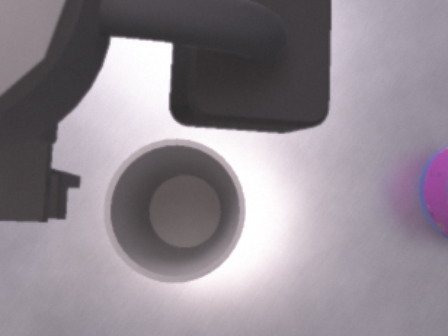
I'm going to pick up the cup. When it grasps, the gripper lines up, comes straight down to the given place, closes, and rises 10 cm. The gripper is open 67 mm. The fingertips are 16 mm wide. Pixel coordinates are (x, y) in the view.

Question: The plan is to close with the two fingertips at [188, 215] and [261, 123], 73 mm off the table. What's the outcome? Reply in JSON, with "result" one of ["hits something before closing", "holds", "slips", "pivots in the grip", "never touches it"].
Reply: {"result": "holds"}
